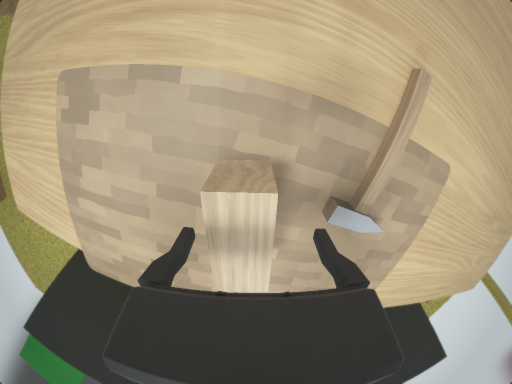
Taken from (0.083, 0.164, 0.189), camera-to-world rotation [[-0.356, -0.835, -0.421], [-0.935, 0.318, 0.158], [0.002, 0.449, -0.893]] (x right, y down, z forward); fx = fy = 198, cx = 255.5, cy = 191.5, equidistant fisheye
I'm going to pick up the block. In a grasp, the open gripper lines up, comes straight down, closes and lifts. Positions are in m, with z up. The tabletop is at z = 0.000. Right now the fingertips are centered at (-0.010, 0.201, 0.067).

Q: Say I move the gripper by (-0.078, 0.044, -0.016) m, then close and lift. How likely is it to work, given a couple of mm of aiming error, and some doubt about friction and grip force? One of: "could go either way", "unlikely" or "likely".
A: unlikely

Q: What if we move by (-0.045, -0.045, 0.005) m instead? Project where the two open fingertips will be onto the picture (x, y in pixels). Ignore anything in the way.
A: (265, 261) and (366, 255)

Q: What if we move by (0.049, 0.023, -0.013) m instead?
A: (149, 184) and (267, 185)

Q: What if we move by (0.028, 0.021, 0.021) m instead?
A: (146, 228) and (283, 233)

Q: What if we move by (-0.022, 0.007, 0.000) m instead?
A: (201, 253) and (310, 254)

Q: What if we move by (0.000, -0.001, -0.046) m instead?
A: (206, 204) and (303, 205)

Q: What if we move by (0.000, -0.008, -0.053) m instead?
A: (214, 198) and (308, 199)

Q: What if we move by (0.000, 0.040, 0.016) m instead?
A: (152, 255) and (268, 262)
